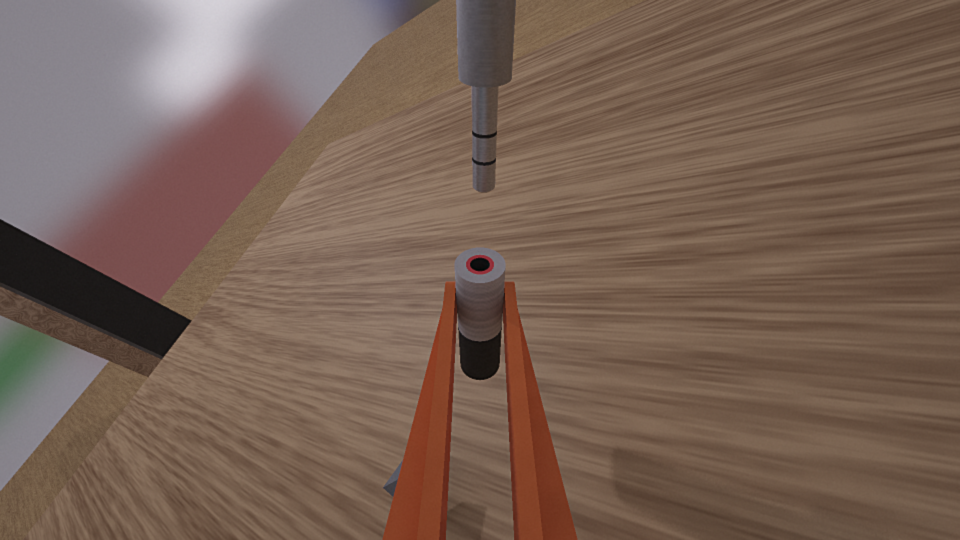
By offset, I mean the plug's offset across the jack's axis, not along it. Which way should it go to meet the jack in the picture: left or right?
Left
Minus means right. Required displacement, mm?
1.1 mm
